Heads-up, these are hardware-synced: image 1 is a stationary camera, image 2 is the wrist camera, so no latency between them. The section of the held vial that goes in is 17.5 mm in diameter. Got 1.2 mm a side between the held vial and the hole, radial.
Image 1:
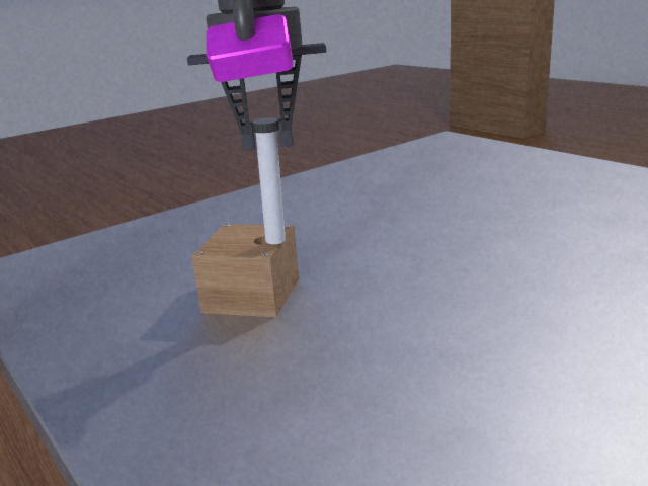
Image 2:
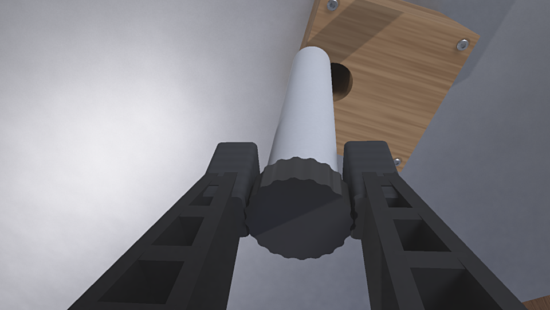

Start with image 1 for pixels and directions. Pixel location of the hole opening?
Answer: (264, 240)
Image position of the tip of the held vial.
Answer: (275, 240)
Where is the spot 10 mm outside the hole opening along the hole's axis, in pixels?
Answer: (263, 230)
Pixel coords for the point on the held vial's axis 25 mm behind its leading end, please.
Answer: (273, 214)
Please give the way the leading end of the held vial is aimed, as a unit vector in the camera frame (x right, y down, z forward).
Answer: [0.05, 0.91, 0.41]
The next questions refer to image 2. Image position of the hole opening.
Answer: (332, 82)
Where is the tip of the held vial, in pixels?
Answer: (311, 64)
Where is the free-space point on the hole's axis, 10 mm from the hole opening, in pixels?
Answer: (333, 90)
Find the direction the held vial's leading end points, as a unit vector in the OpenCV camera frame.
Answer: [0.12, -0.52, 0.85]
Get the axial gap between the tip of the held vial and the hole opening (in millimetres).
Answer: 2.6
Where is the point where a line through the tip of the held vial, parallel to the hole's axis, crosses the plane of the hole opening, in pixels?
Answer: (311, 63)
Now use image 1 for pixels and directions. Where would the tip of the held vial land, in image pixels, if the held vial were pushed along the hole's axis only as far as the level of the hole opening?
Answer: (275, 243)
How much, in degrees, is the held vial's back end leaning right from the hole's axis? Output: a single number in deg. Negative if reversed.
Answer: 1
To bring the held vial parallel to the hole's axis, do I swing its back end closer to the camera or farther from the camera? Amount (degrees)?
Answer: 1 degree farther
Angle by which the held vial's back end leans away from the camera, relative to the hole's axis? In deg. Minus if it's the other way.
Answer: -1
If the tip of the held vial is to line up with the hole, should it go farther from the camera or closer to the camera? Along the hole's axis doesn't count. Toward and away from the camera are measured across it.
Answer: Farther
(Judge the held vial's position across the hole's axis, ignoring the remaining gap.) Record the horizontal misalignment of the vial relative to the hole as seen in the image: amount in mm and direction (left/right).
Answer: 9.7 mm right
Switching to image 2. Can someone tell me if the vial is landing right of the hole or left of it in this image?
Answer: It's landing left of it.
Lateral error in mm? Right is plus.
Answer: -9.3 mm
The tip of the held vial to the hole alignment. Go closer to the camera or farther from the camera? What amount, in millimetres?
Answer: 10.7 mm farther
